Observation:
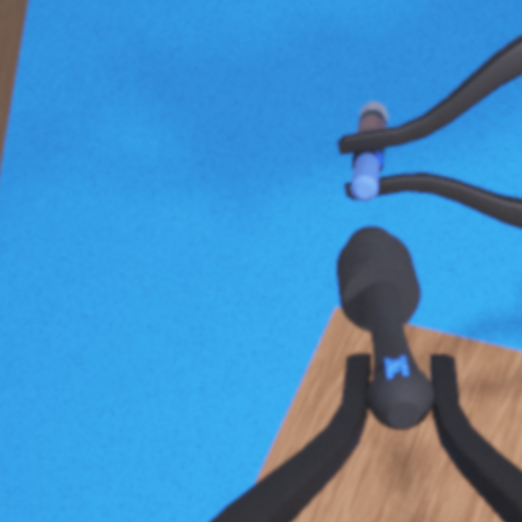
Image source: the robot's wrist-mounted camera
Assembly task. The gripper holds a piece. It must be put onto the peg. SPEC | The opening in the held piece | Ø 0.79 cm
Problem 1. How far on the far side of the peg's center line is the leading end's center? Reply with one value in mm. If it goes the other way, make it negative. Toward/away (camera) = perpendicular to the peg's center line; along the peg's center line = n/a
+6.3
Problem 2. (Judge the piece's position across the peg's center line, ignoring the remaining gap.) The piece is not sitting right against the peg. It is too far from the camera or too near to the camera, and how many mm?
Too far from the camera, by 6.3 mm.
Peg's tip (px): (364, 190)
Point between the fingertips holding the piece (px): (400, 359)
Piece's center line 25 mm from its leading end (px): (379, 293)
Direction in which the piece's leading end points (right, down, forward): [-0.10, -0.53, 0.84]
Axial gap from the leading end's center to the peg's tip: 23.7 mm
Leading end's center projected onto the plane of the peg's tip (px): (373, 213)
